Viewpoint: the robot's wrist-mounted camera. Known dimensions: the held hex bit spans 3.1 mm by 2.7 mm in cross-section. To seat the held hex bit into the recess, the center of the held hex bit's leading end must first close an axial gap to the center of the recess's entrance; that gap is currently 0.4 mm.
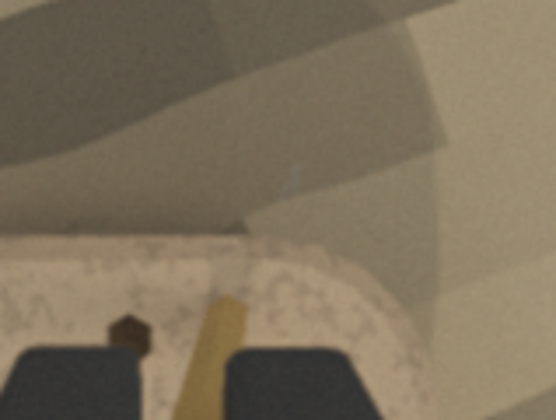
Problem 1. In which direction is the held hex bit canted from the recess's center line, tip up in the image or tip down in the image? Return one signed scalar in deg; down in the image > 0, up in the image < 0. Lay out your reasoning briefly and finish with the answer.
Tip at (228, 316)
30 mm back along its center line: (211, 386)
If it were straight, that would be at (282, 318)
The difference has a component of 67.8 px down in the image
At about 18.53 px/mm, that's 67.8 / 18.53 = 3.7 mm
Its back end leans asin(3.7 / 30) = 7° that way, so its tip points up in the image
So: -7
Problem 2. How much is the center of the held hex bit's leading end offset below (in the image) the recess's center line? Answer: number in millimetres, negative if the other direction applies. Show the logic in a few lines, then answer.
Tip at (228, 316), recess at (129, 340)
Gap along the axis ≈ 0.4 mm
Pushed straight in, it lands at (227, 316)
Its miss has a component of 23.5 px up in the image
Scale that way ≈ 14.83 px/mm
Offset = 23.5 / 14.83 = 1.6 mm
So: -1.6
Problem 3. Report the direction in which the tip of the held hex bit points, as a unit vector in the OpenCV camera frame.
[0.06, 0.05, 1.00]
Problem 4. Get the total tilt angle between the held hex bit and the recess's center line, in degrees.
10
